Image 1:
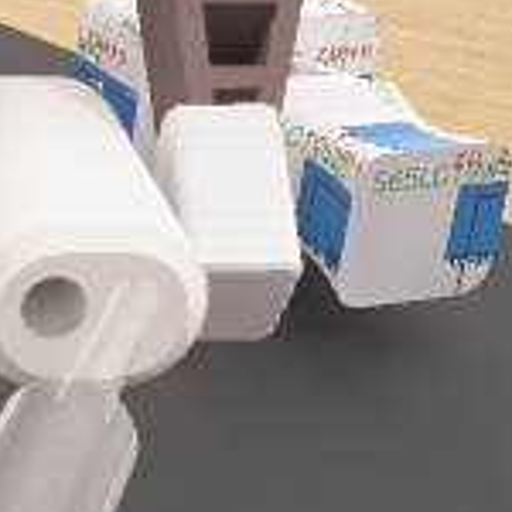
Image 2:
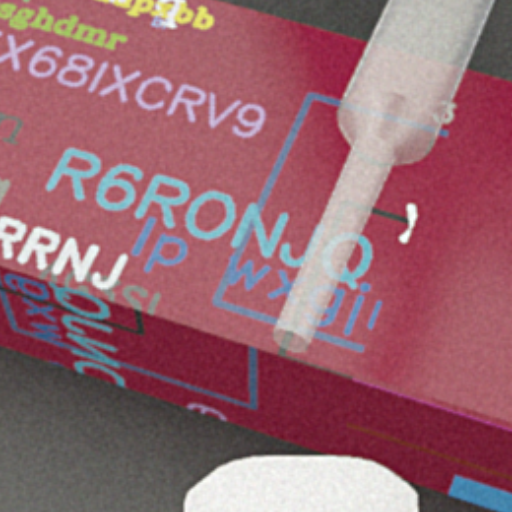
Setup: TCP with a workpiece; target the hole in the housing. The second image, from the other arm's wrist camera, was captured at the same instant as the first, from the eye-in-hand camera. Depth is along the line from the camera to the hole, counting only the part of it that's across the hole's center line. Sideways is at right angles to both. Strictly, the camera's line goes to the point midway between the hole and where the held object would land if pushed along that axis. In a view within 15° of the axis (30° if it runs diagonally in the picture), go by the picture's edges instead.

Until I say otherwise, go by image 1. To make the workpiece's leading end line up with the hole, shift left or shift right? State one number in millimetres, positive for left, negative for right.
6.0

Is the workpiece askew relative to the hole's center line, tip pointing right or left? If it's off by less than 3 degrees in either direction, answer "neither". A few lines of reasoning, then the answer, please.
Tip at (137, 295)
30 mm back along its center line: (47, 481)
If it were straight, that would be at (232, 487)
The difference has a component of 166.4 px left
At about 16.53 px/mm, that's 166.4 / 16.53 = 10.1 mm
Its tail end leans asin(10.1 / 30) = 20° that way, so its tip points right
Final answer: Right

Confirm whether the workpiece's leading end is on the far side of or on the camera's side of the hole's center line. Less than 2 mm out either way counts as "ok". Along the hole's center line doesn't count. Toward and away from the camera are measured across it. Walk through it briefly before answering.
Image 1: tip at (137, 295), hole at (54, 308)
Image 2: tip at (290, 340), hole at (338, 481)
Let g be the gap along the axis, d the offset away from image 1's camera, and s the offset to the right in image 1
s ≈ 6.0 mm
In image 1 it looks 1.5 mm out along the axis: 0.43 g + 0.9 d - 0.04 s = 1.5
In image 2 it looks 11.6 mm out along the axis: 0.91 g - 0.34 d + 0.22 s = 11.6
Solving: g = 10.2 mm, d = -2.9 mm
Final answer: Camera's side

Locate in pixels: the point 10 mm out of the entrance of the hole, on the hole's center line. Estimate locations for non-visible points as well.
(75, 361)

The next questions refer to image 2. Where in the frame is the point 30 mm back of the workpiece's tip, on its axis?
(405, 82)

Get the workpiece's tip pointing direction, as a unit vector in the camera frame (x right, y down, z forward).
[-0.37, 0.84, -0.40]

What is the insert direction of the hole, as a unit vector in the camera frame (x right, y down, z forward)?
[0.00, 0.91, -0.41]

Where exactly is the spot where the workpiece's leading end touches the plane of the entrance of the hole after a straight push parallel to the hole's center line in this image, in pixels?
(291, 453)

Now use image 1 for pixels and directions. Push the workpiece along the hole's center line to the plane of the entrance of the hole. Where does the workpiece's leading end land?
(112, 244)

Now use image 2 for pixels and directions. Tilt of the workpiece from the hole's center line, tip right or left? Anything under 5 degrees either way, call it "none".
Left

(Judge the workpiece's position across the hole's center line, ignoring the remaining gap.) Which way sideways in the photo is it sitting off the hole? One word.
left

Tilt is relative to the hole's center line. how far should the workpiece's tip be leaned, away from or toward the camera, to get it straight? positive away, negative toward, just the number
+3°

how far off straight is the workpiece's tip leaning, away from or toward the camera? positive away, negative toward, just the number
-3°
